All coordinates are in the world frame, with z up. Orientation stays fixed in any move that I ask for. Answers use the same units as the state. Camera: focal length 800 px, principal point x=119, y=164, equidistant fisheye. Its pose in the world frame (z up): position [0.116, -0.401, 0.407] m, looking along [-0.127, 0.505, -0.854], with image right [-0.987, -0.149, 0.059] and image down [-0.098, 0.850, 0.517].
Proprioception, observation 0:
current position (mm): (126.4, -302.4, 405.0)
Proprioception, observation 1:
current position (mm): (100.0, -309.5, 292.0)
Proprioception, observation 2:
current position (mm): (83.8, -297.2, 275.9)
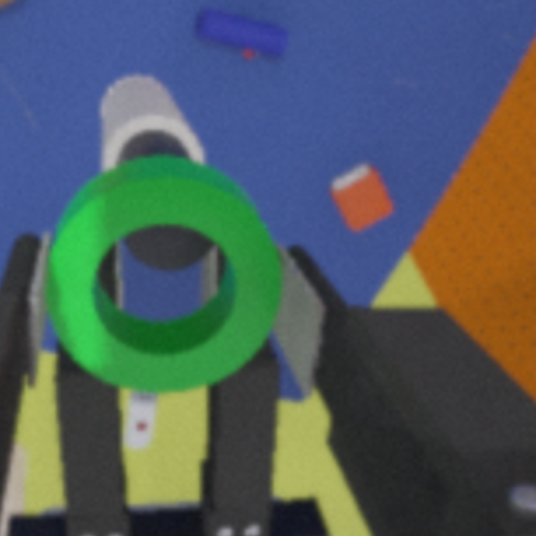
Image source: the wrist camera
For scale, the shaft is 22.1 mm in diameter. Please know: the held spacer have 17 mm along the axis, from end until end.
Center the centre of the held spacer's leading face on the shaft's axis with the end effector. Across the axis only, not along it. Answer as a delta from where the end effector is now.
(-1.3, -7.4, -2.3)
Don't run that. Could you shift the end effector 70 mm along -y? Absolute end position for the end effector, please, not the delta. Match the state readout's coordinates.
(83.8, -367.2, 275.9)
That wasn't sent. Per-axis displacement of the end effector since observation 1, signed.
(-16.2, 12.3, -16.1)
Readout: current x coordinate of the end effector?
83.8
